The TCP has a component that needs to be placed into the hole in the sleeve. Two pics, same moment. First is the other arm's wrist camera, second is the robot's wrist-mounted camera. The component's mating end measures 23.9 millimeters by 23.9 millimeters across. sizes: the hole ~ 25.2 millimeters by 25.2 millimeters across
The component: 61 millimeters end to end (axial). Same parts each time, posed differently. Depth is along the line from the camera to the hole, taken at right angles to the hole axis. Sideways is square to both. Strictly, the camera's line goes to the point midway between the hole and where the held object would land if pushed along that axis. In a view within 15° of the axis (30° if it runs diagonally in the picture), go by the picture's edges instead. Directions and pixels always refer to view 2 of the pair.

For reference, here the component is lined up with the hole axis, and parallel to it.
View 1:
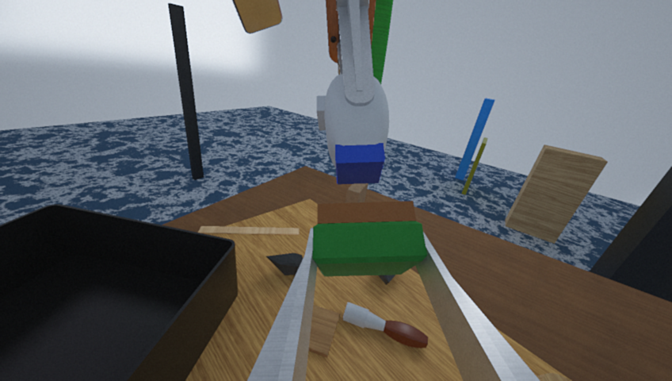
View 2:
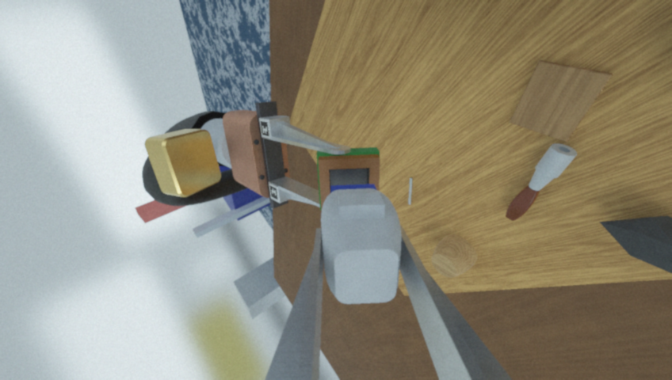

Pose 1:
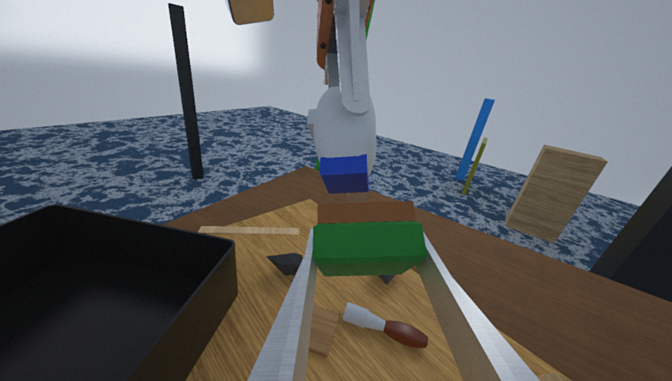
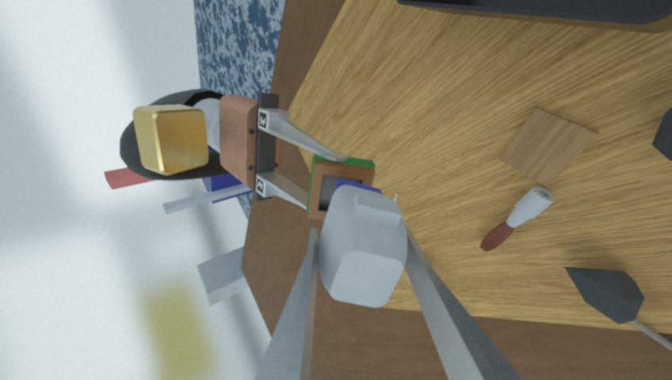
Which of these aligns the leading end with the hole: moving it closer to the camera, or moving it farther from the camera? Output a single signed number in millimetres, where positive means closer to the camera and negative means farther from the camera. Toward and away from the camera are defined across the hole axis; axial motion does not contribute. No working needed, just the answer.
-5
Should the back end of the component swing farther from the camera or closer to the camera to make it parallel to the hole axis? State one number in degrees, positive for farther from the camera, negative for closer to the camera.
-2
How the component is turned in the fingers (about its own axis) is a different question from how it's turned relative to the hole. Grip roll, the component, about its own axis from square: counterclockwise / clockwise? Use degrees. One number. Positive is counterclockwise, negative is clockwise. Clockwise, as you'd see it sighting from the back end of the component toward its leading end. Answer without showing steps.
-18
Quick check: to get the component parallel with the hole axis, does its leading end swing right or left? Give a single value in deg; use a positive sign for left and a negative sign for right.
1

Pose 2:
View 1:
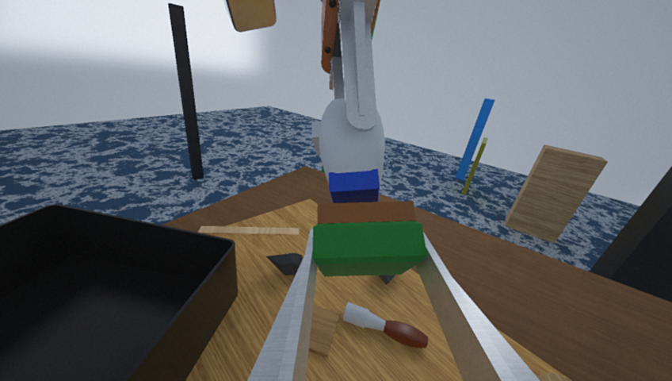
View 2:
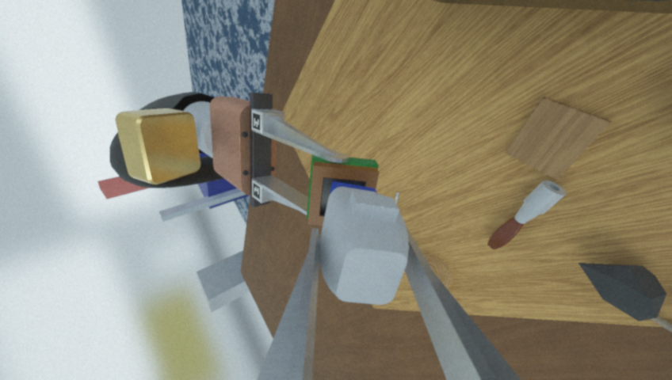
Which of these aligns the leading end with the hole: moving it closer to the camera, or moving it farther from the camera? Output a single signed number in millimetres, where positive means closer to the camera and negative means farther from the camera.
-2
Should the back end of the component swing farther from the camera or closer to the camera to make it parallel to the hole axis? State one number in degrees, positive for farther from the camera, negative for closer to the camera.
-1
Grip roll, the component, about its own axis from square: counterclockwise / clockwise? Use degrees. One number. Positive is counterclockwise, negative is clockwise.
-14
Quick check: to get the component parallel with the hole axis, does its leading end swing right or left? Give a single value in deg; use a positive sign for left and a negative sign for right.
-2

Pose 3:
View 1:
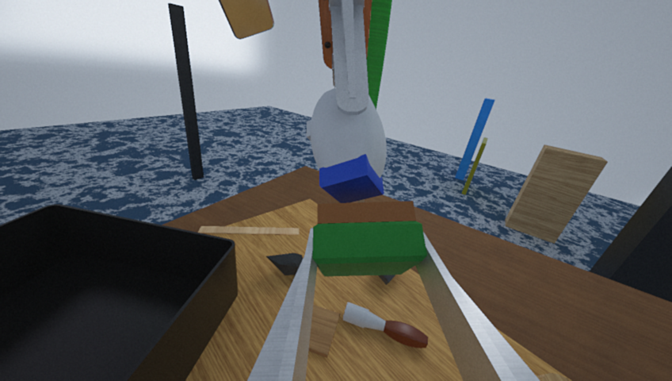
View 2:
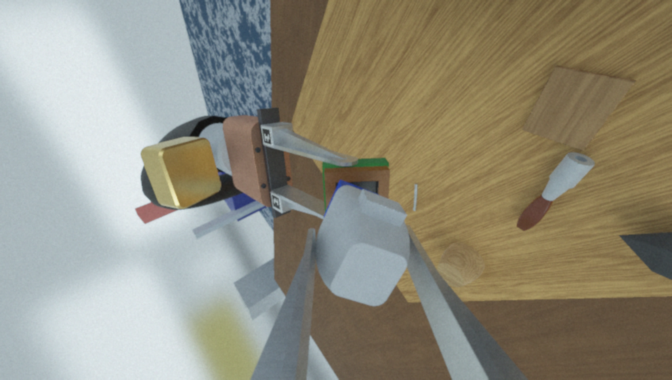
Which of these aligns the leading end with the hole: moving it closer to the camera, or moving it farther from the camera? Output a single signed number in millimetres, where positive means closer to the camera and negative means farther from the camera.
-5
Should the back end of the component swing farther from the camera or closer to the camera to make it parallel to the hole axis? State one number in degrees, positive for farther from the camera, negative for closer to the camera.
1
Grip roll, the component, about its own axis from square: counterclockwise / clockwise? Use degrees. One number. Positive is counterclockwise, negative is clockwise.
-25
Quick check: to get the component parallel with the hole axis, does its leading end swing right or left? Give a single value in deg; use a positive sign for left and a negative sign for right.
-2

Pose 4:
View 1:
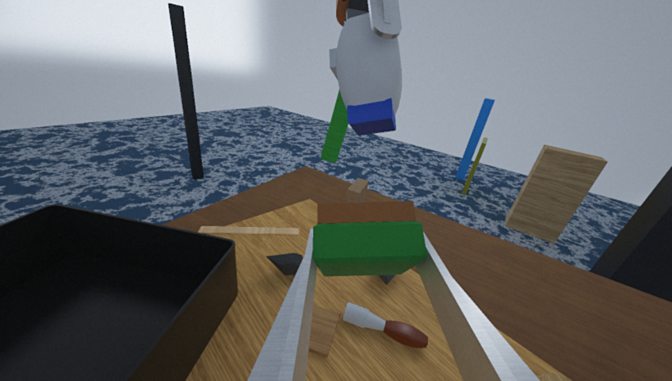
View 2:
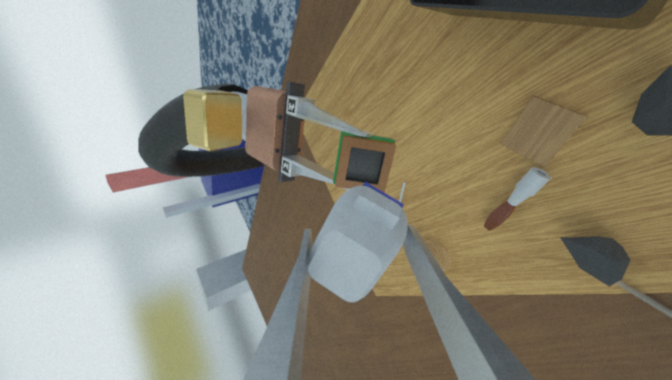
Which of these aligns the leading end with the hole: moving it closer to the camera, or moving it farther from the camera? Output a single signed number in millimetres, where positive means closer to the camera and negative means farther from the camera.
8
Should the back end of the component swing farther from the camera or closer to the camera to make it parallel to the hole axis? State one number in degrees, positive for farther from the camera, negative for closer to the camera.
12
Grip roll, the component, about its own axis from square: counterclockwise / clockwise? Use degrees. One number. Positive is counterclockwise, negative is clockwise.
-29
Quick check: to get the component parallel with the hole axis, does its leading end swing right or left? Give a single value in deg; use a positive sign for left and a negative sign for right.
17
